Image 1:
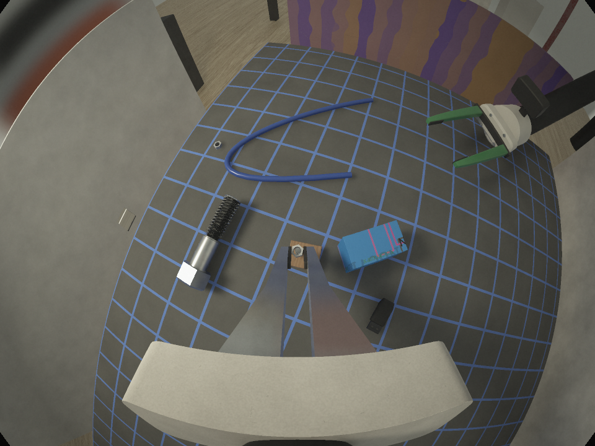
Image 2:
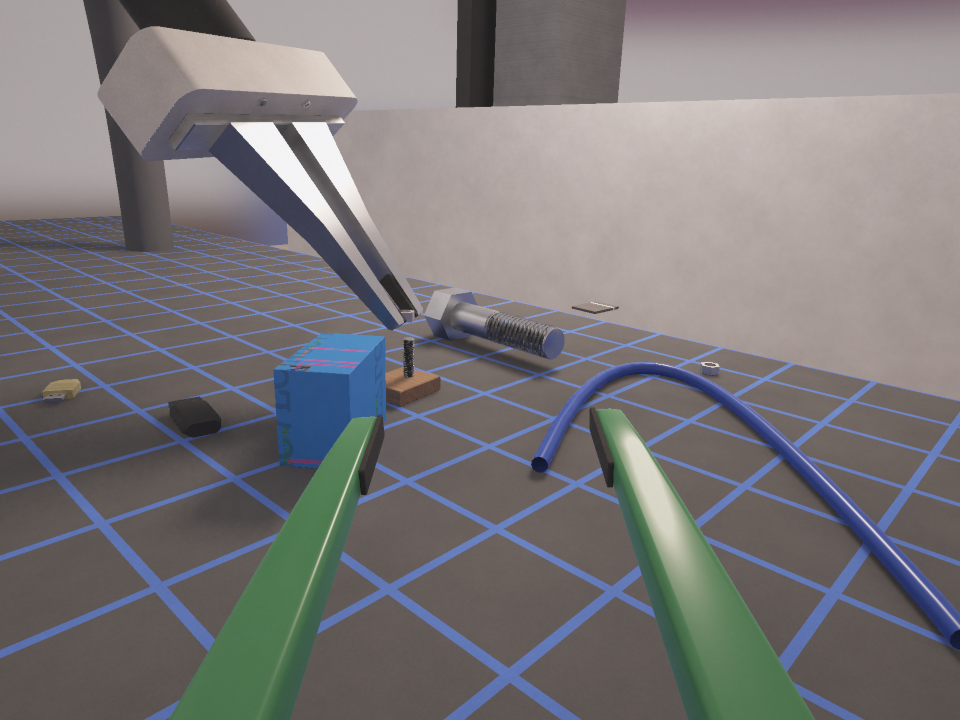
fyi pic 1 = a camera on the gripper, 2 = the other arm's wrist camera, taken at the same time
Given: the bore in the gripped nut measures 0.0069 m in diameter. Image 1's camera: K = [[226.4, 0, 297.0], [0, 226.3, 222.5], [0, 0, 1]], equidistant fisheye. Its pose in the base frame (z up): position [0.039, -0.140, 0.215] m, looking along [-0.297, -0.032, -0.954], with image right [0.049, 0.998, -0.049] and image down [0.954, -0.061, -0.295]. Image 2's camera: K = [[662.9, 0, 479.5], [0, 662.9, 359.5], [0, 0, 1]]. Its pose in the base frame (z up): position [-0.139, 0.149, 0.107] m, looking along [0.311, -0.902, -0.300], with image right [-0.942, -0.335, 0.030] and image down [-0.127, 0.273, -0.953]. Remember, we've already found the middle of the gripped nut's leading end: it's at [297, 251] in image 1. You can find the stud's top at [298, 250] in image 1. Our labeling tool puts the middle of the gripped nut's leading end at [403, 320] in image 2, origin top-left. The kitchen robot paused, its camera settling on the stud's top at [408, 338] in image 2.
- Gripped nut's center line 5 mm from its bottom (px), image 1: [297, 250]
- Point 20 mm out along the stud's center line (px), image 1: [297, 246]
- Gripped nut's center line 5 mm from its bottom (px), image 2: [404, 311]
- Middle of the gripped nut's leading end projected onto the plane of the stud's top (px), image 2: [403, 337]
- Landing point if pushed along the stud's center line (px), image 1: [298, 253]

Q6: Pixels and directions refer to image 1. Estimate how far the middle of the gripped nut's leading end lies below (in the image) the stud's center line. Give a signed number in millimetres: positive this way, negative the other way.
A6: 2.7

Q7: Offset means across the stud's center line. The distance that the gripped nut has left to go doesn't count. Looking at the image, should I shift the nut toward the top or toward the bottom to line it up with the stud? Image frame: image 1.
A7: Shift it toward the top of the image.

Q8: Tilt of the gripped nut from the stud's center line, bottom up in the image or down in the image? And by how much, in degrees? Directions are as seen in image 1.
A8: Down, 0.1 degrees

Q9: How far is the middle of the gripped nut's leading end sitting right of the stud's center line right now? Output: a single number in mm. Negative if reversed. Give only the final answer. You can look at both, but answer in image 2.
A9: -2.4

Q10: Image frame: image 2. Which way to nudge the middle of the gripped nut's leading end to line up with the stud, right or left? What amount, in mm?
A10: Right, 2.4 mm
